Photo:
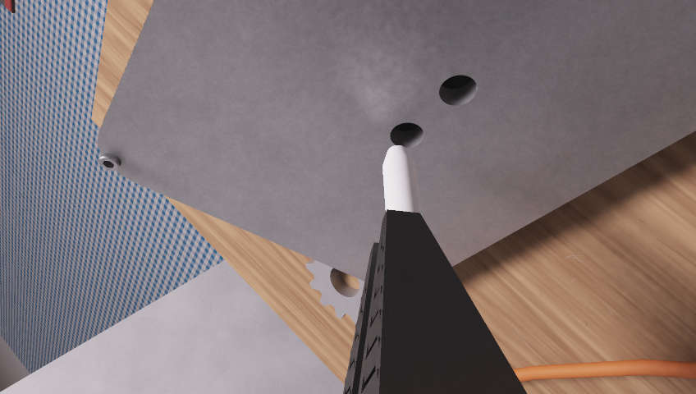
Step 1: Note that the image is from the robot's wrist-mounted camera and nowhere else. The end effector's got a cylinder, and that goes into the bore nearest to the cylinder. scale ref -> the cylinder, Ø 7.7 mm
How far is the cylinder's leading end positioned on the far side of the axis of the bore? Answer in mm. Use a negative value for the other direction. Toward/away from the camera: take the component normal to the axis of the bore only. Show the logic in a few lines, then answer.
Tip at x=397, y=152, bore at x=406, y=135
Gap along the axis ≈ 6.7 mm
Pushed straight in, it lands at x=396, y=134
Its miss has a component of 2.0 px to the near side
Scale that way ≈ 2.94 px/mm
Offset = 2.0 / 2.94 = 0.7 mm
Answer: -0.7
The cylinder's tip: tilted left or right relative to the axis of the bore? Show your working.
Tip at x=397, y=152
10 mm back along its center line: x=400, y=182
If it were straight, that would be at x=398, y=182
The difference has a component of 2.3 px right
At about 4.34 px/mm, that's 2.3 / 4.34 = 0.5 mm
Its rear end leans asin(0.5 / 10) = 3° that way, so its tip points left
Answer: Left
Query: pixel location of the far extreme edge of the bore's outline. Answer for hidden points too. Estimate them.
x=407, y=147
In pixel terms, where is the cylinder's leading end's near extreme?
x=396, y=145
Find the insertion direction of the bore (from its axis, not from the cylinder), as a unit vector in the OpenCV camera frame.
[0.05, -0.76, 0.65]
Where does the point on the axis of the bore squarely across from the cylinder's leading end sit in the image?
x=407, y=154
